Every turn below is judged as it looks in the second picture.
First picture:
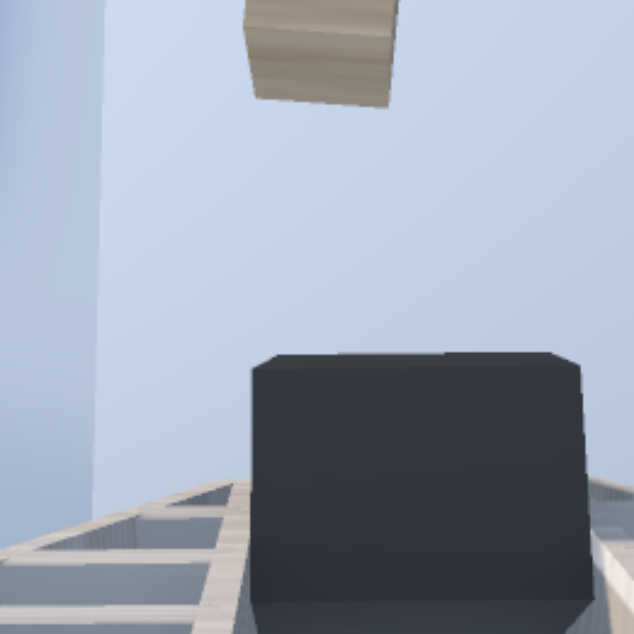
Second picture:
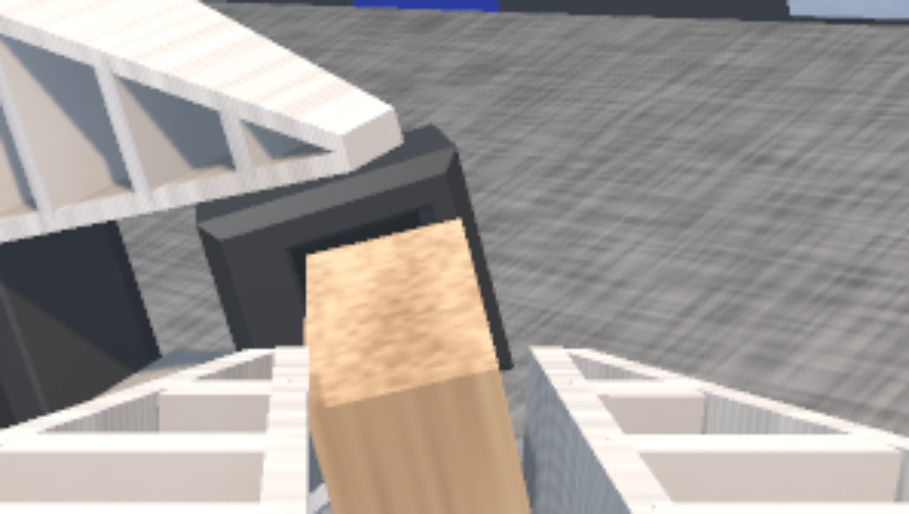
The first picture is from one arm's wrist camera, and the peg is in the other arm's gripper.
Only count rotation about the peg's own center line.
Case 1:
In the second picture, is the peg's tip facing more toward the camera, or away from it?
away

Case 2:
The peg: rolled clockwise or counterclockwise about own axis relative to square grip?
counterclockwise

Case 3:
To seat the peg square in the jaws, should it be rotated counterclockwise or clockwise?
clockwise
